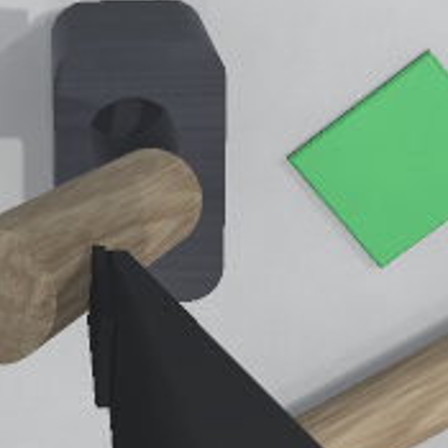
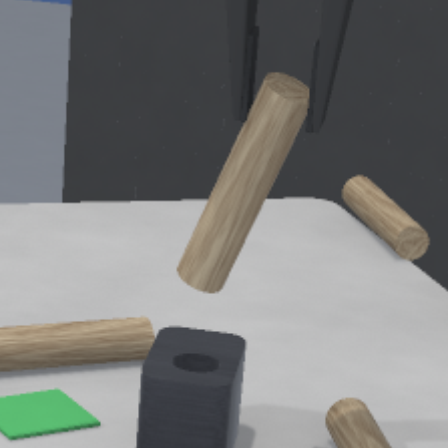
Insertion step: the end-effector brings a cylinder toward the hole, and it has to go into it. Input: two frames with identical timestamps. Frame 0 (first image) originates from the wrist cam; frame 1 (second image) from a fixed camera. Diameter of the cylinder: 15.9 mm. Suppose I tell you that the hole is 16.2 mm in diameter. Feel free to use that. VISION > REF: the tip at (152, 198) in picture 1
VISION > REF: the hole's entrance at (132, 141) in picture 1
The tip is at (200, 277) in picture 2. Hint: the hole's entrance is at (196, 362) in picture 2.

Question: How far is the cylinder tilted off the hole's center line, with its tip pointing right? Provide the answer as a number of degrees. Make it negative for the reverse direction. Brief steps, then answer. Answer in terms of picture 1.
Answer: Tip at (152, 198)
50 mm back along its center line: (51, 258)
If it were straight, that would be at (184, 334)
The difference has a component of 112.5 px left
At about 7.98 px/mm, that's 112.5 / 7.98 = 14.1 mm
Its tail end leans asin(14.1 / 50) = 16° that way, so its tip points right
Answer: 16
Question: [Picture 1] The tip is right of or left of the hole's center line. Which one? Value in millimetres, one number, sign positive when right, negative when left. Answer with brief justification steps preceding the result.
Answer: Tip at (152, 198), hole at (132, 141)
Gap along the axis ≈ 29.4 mm
Pushed straight in, it lands at (138, 141)
Its miss has a component of 5.7 px right
Scale that way ≈ 5.72 px/mm
Offset = 5.7 / 5.72 = 1.0 mm
Answer: 1.0
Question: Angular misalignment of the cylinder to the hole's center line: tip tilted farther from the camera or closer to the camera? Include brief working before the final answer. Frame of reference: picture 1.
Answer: Tip at (152, 198)
50 mm back along its center line: (51, 258)
If it were straight, that would be at (184, 334)
The difference has a component of 89.7 px closer to the camera
At about 7.38 px/mm, that's 89.7 / 7.38 = 12.2 mm
Its tail end leans asin(12.2 / 50) = 14° that way, so its tip points farther from the camera
Answer: farther
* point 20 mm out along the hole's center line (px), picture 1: (141, 178)
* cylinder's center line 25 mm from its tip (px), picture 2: (229, 214)
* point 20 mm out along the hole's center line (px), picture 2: (200, 305)
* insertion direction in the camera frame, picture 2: [-0.11, 0.88, 0.46]
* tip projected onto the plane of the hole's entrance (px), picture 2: (193, 362)
